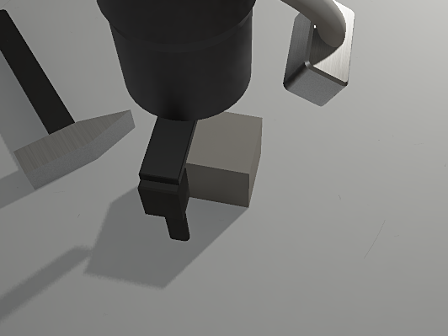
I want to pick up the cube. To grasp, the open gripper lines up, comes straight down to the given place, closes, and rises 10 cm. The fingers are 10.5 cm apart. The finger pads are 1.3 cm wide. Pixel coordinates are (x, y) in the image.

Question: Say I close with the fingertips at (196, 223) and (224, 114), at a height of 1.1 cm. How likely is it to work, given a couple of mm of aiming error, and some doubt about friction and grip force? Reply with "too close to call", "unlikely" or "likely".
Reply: likely
